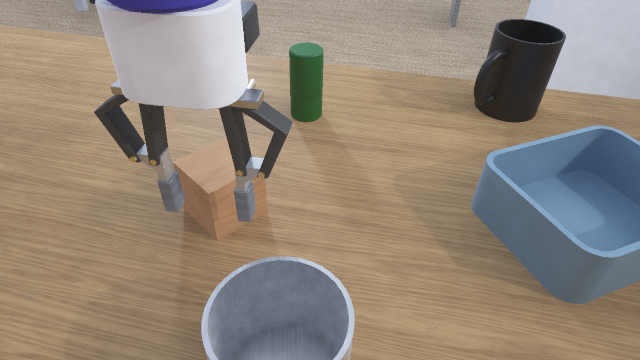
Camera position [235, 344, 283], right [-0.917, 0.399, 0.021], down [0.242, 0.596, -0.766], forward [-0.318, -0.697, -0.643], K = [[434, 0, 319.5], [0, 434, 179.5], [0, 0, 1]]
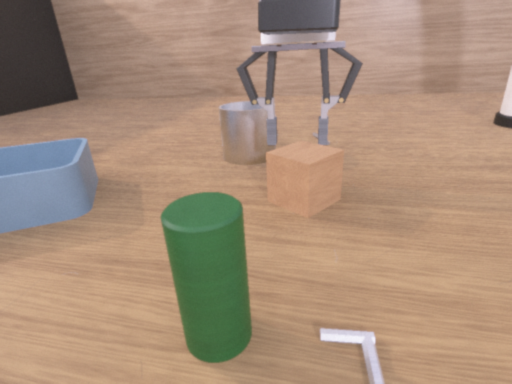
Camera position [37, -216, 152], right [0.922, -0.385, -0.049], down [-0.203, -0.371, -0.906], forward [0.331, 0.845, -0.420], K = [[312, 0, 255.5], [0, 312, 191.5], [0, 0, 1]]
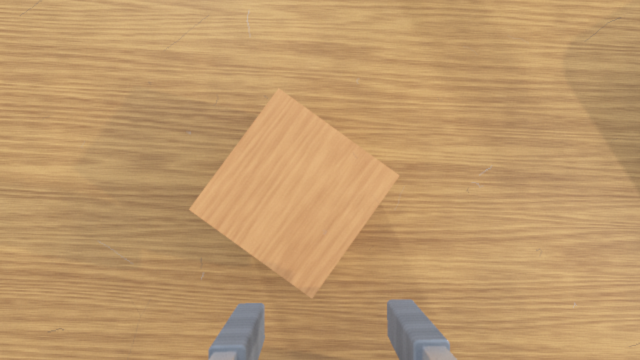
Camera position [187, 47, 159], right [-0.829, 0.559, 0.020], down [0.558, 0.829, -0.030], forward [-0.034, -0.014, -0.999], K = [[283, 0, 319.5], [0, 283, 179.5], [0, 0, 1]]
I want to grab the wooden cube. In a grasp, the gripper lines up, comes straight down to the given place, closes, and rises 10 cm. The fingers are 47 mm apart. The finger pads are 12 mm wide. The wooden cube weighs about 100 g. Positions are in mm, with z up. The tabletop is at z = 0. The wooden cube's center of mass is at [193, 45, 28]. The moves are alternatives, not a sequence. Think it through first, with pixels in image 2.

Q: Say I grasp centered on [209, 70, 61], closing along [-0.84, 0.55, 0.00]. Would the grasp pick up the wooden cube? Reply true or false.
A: Open fingertips: [283, 137] and [327, 137]
Their height above the table: 61 mm
Way in: clear.
Between the pads: nothing. They close 5 mm short of it.
Answer: false

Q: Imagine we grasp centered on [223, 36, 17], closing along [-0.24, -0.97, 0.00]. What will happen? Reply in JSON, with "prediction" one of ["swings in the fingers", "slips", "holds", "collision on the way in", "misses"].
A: Open fingertips: [325, 175] and [341, 192]
Their height above the table: 17 mm
Way in: clear.
The fingers overlap it by 39 mm from their tips.
They meet a corner or a slope.
That's too steep for friction to hold.
Answer: {"prediction": "slips"}
